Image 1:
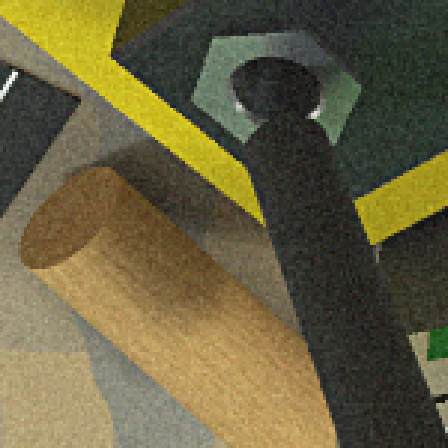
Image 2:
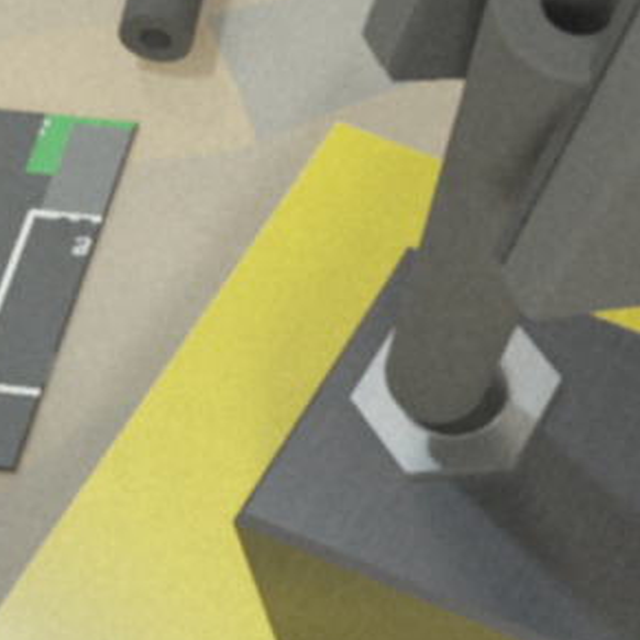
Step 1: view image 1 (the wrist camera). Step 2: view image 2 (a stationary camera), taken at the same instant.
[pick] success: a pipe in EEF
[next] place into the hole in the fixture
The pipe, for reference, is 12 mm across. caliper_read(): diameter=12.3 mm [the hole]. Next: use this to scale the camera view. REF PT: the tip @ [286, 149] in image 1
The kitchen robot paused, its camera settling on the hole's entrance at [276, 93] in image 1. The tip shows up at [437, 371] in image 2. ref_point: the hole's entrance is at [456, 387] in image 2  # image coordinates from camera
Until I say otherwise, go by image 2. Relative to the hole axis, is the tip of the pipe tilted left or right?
left
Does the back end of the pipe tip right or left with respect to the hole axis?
right
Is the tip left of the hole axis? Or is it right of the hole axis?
left
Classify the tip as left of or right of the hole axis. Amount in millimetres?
left, 2 mm
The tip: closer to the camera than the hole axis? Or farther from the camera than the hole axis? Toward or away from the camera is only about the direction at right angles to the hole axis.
closer
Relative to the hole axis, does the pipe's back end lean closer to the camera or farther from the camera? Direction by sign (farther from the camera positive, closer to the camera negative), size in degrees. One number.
-19
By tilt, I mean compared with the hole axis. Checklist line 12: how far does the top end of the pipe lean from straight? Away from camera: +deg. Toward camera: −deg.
-19°
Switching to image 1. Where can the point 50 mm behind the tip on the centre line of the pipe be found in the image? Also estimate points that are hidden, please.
[386, 419]
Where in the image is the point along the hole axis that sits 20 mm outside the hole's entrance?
[257, 194]
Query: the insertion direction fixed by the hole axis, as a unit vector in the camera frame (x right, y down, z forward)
[0.02, -0.76, 0.65]
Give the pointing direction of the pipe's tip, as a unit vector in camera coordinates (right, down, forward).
[-0.33, -0.69, 0.64]
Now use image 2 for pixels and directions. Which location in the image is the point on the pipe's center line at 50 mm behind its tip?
[488, 237]
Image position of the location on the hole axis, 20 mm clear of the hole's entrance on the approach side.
[440, 293]
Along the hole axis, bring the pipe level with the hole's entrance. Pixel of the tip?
[444, 410]
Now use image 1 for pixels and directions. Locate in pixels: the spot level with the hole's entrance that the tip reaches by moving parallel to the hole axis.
[293, 107]
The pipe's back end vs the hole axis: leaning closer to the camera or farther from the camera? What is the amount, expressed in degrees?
closer, 7°
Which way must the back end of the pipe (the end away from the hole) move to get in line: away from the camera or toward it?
Away from the camera
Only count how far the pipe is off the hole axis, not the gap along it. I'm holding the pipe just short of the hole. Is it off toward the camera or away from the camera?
It's off away from the camera.
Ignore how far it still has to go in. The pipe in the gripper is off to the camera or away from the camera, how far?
Away from the camera, 2 mm.
